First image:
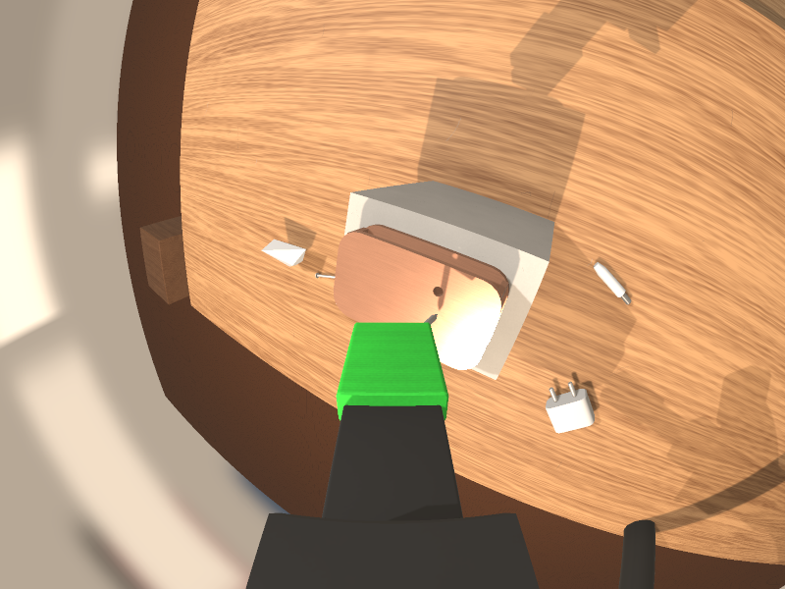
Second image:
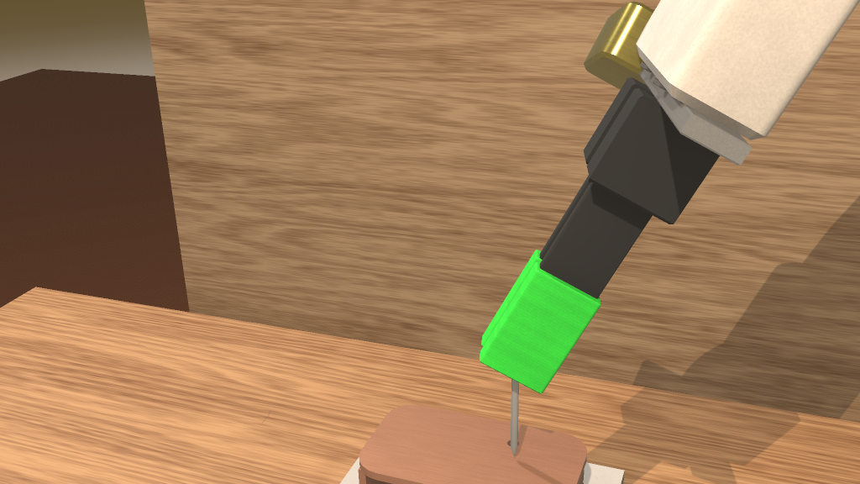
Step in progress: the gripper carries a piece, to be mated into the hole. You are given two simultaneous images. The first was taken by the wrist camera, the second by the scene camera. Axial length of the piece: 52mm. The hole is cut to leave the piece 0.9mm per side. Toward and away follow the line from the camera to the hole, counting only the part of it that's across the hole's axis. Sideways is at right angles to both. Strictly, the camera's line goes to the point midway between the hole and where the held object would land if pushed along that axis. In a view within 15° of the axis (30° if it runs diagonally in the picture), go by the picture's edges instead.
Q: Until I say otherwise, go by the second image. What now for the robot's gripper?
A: Swing the piece's rear end 4.1° closer to the camera, pivoting on its tip. Shift the piece 10.1 mm farther from the camera. Then push it straight in.
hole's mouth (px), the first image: x=438, y=291
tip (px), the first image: x=437, y=314
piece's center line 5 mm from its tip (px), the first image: x=432, y=318
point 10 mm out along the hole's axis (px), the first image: x=429, y=300
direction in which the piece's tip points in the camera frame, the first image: [0.48, -0.28, 0.83]
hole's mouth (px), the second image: x=513, y=443
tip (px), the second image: x=513, y=455
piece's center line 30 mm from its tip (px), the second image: x=515, y=384
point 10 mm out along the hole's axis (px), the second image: x=513, y=421
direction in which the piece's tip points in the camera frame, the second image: [0.02, 0.94, 0.33]
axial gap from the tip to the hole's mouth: 1.7 mm
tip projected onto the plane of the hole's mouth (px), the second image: x=513, y=459
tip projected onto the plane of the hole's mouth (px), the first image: x=438, y=312
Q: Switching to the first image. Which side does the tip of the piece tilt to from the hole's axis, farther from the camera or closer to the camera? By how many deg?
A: farther, 3.2°
